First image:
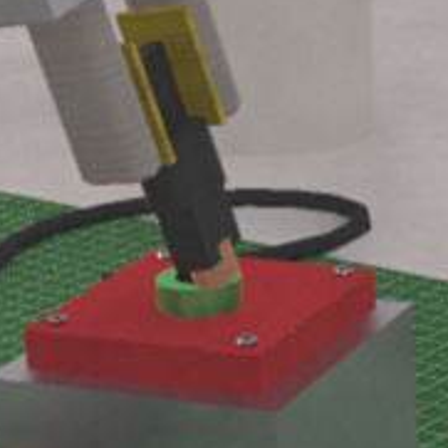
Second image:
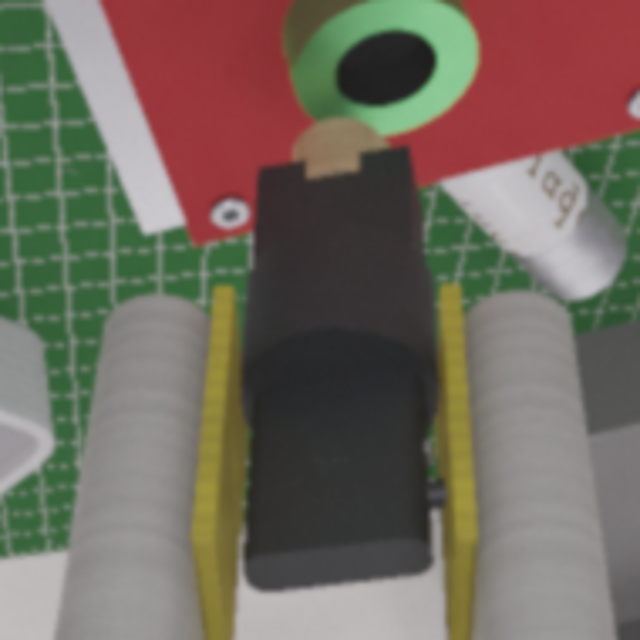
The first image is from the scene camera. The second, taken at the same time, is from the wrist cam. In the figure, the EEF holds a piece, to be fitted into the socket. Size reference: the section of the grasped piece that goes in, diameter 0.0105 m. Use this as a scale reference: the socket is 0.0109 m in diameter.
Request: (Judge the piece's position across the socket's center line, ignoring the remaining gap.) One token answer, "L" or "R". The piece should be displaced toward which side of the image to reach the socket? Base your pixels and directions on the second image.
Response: R
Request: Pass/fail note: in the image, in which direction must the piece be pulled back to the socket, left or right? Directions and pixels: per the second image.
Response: Right
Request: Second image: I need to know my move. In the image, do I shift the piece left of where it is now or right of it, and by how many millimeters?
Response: Right of it, 7.0 mm
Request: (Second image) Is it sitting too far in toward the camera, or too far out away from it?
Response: Too far out away from it
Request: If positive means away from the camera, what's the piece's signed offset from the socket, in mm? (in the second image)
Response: +8.0 mm
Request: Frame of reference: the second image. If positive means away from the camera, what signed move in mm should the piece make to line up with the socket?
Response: -8.0 mm
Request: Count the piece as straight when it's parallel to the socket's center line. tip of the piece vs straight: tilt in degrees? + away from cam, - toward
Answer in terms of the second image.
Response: +12°
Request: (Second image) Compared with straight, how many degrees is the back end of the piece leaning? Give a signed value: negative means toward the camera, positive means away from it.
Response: -12°
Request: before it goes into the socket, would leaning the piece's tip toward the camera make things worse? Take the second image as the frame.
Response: no
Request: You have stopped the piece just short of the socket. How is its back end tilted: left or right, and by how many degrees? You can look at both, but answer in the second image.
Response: Left, 10°
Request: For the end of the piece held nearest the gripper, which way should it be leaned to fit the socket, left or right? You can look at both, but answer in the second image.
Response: right
